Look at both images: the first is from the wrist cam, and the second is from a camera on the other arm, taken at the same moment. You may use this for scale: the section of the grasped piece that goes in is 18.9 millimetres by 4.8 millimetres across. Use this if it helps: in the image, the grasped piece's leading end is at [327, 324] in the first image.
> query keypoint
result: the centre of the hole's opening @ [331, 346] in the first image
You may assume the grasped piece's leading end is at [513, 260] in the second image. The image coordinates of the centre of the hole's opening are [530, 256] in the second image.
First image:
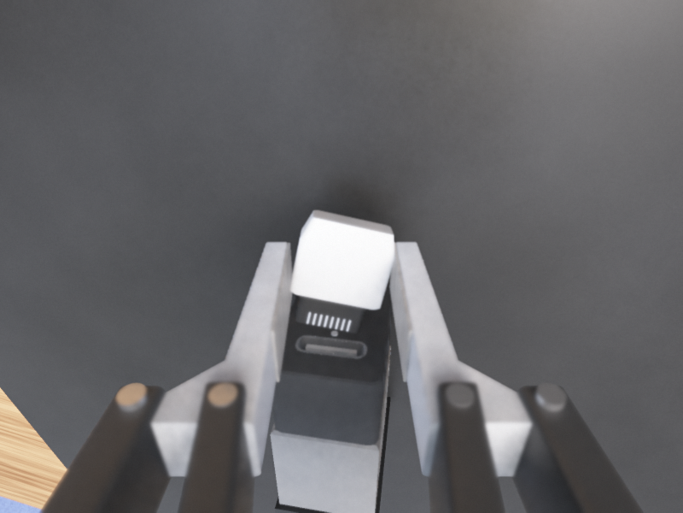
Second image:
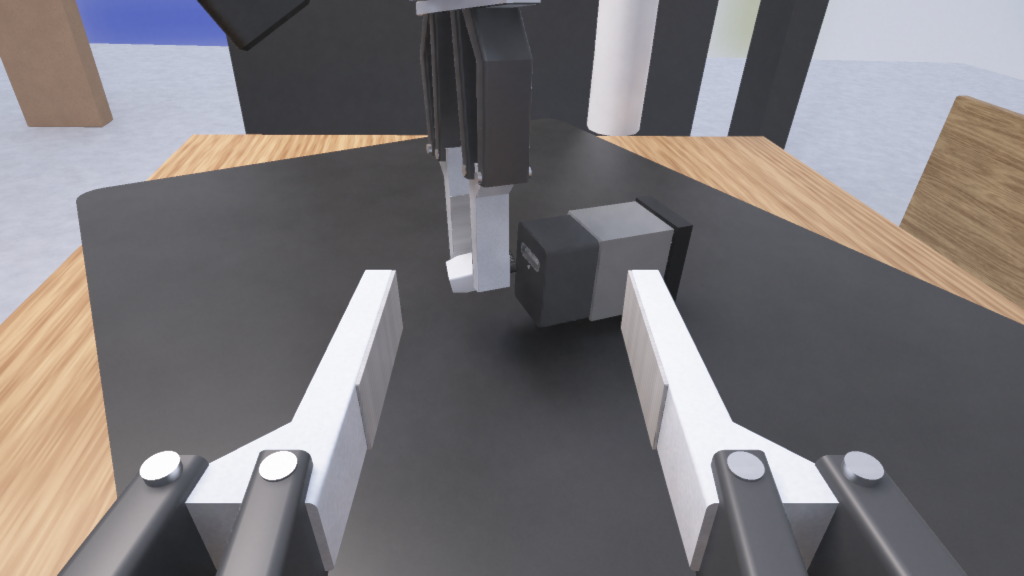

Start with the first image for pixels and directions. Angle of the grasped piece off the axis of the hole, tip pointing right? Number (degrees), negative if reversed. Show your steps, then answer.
Tip at [327, 324]
30 mm back along its center line: [352, 226]
If it were straight, that would be at [325, 232]
The difference has a component of 27.7 px right
At about 3.92 px/mm, that's 27.7 / 3.92 = 7.1 mm
Its rear end leans asin(7.1 / 30) = 14° that way, so its tip points left
So: -14
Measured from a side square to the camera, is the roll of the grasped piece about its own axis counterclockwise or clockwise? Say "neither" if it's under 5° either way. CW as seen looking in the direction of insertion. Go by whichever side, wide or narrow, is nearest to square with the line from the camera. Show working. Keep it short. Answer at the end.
Across its tip, its midline runs from [294, 318] to [359, 330]
Square to the camera, that would run from [294, 316] to [359, 332]
So it's rolled about 7° counterclockwise
So: Counterclockwise
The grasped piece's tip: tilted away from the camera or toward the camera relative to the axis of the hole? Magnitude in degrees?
Toward, 11°
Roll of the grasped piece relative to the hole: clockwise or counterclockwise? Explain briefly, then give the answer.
Across its tip, its midline runs from [294, 318] to [359, 330]
Matched to the hole, that would run from [295, 315] to [359, 333]
So it's rolled about 10° counterclockwise
So: Counterclockwise
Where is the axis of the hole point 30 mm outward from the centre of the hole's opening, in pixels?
[329, 261]
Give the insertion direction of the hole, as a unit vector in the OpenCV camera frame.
[0.00, 0.84, 0.54]
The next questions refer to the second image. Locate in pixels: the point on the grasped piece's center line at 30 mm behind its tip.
[451, 276]
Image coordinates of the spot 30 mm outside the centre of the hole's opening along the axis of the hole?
[470, 266]
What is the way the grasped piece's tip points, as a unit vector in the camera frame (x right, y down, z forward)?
[0.96, -0.26, 0.06]
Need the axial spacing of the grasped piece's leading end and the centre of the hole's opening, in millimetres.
8.8 mm
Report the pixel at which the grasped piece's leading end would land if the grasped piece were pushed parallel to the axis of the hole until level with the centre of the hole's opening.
[530, 257]
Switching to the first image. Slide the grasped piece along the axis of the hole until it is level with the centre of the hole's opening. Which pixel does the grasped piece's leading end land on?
[327, 347]
